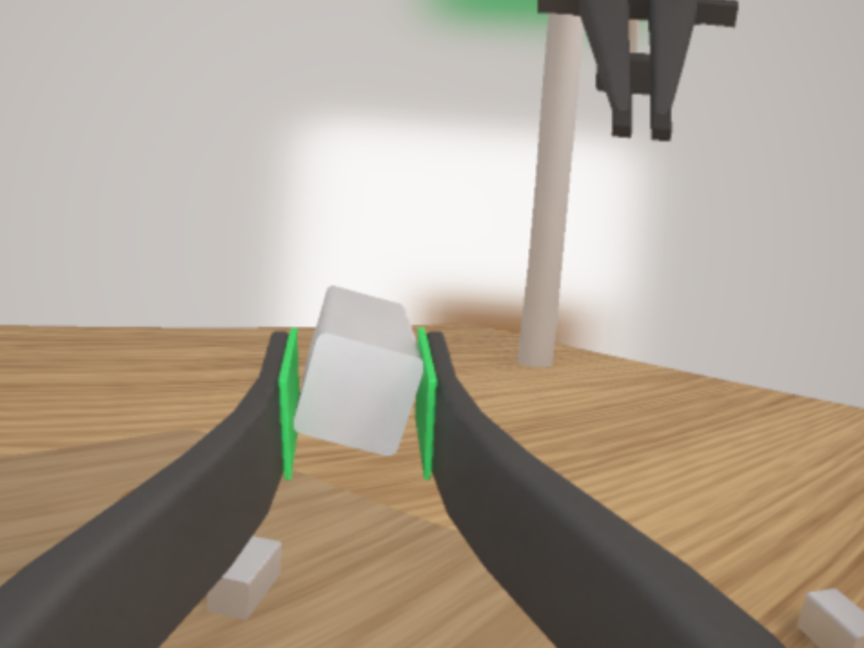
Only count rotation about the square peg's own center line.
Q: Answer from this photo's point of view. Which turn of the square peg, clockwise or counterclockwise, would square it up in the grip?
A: Counterclockwise
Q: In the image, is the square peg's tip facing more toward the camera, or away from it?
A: Away
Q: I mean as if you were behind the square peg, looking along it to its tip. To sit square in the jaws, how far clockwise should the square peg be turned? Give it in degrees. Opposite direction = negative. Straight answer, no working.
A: -16
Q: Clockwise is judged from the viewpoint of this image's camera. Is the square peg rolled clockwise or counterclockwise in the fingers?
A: Clockwise
